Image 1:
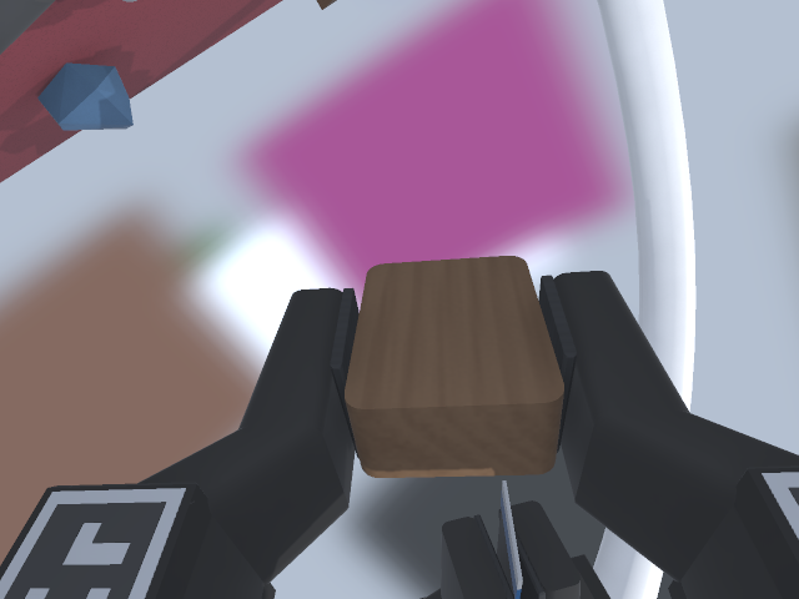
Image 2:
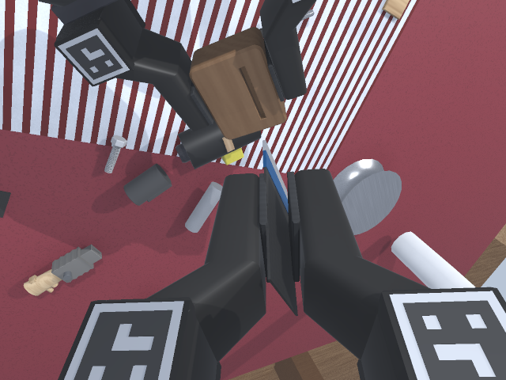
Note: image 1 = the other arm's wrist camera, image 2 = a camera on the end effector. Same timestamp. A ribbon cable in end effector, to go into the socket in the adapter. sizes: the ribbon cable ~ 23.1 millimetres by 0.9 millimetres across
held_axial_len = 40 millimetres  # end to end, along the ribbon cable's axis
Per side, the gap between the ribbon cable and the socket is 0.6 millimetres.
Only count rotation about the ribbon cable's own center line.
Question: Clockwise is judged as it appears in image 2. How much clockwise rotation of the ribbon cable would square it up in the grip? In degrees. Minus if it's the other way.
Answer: 14

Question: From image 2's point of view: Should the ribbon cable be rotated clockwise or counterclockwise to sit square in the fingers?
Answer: Clockwise

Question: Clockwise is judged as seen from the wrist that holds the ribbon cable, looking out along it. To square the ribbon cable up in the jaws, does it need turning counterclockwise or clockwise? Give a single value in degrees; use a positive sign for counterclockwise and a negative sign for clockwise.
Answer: -14
